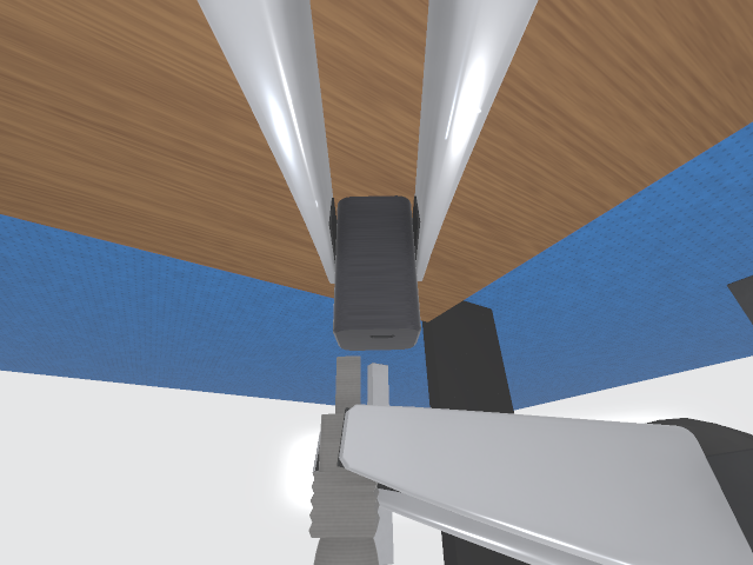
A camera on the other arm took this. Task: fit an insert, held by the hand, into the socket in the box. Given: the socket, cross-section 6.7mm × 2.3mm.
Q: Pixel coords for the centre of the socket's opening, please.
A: [382, 336]
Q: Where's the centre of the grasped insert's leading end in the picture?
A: [349, 357]
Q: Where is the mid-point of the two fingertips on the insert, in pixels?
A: [329, 442]
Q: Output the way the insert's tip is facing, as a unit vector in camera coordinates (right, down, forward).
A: [-0.02, -0.90, 0.44]
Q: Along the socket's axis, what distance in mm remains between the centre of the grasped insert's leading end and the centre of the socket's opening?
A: 5.6 mm
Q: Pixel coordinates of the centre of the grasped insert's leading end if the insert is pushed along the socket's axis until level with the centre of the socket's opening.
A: [349, 336]
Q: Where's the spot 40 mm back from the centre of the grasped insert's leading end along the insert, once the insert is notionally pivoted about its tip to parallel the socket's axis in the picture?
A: [346, 545]
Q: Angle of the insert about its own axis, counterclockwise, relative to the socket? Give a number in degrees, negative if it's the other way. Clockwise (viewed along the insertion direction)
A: 3
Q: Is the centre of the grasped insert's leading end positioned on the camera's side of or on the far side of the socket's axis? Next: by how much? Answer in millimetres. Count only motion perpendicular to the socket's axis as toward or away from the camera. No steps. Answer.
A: Camera's side, 0.6 mm
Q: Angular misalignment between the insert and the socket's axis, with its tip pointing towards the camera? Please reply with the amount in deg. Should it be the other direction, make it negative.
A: 0
